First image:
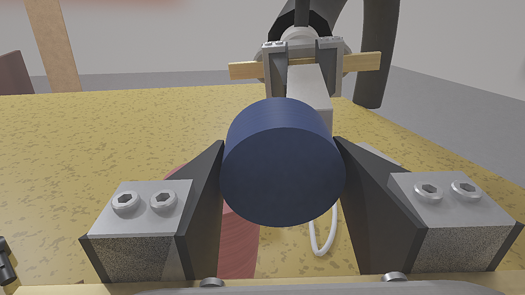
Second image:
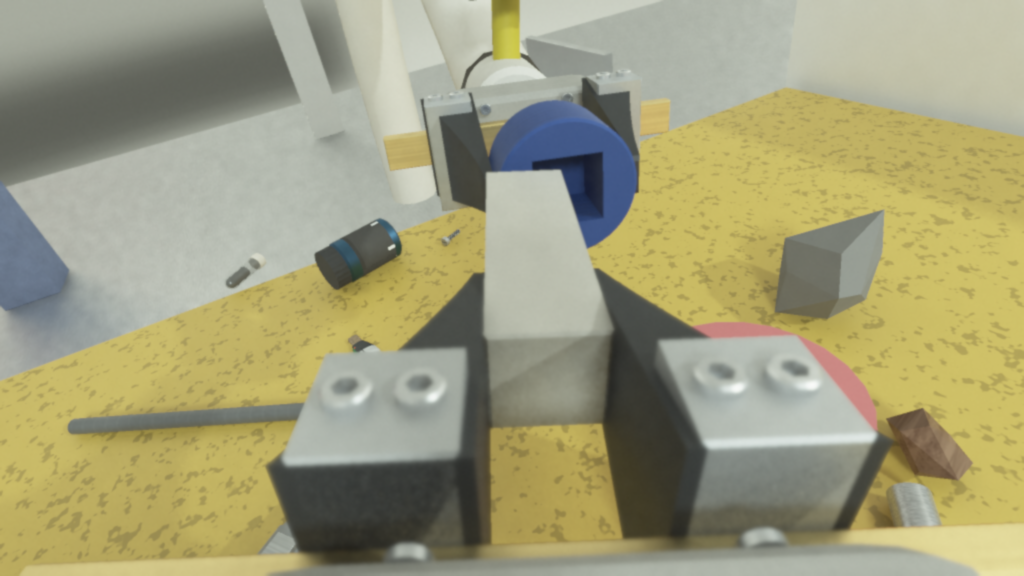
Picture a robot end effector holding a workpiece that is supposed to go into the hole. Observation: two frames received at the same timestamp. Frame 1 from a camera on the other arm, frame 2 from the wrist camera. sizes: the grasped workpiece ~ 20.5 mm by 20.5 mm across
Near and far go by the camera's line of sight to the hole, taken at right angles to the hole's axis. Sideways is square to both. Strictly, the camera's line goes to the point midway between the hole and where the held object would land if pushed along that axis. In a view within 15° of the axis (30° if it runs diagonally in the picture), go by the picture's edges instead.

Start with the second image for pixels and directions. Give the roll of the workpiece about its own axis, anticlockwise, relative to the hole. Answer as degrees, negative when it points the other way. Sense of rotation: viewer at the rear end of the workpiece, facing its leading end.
-4
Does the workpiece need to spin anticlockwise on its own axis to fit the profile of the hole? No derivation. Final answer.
yes
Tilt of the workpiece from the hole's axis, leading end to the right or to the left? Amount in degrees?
right, 6°
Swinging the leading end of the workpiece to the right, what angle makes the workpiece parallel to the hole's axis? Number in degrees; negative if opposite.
-6
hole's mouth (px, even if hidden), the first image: x=276, y=144
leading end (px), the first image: x=309, y=131
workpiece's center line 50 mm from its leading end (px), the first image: x=304, y=92
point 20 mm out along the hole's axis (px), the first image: x=274, y=123
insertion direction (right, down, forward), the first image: [0.01, 0.52, -0.85]
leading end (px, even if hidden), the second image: x=523, y=204
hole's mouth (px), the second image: x=569, y=191
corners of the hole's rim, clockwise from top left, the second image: x=531, y=161, x=603, y=151, x=603, y=218, x=536, y=228
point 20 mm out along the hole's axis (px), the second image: x=586, y=216
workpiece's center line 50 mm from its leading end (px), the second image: x=536, y=297
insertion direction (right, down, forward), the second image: [-0.14, -0.50, 0.85]
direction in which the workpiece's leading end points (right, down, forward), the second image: [-0.03, -0.52, 0.85]
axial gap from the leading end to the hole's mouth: 8.7 mm
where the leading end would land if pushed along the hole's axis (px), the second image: x=519, y=194
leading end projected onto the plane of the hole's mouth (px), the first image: x=312, y=140
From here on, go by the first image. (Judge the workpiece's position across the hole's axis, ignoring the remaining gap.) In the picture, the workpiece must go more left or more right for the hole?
More left
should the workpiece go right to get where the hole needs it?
no
